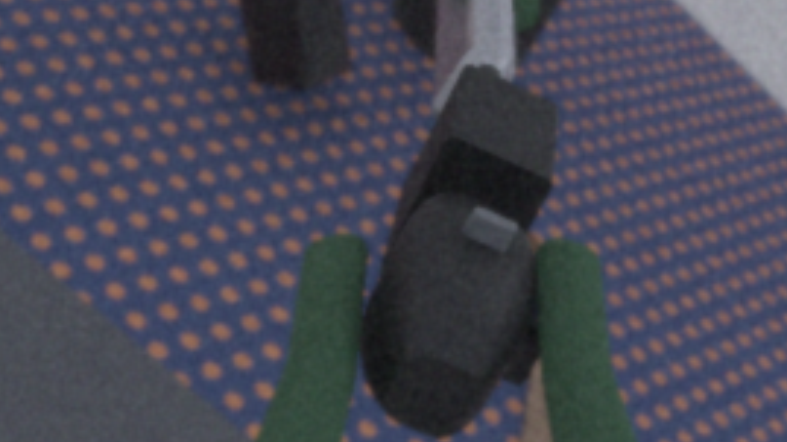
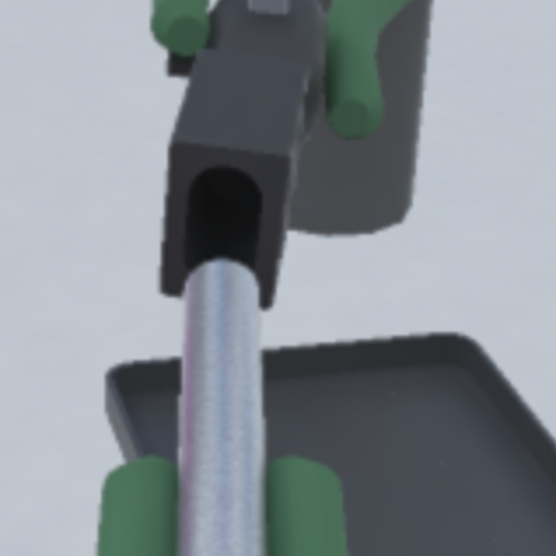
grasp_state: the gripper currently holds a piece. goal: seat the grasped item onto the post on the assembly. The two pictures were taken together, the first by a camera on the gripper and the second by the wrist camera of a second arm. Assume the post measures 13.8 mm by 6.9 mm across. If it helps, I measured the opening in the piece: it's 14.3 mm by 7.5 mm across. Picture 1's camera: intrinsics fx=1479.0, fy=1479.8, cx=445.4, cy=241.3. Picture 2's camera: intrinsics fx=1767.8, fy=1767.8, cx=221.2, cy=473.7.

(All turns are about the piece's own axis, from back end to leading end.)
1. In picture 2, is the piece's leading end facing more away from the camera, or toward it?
Toward
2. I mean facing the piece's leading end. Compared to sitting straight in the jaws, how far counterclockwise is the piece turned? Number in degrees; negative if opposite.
23
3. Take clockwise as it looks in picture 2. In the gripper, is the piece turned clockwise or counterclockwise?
Counterclockwise
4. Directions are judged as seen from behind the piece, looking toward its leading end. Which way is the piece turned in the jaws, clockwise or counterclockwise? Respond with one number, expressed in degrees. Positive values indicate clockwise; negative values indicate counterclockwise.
23
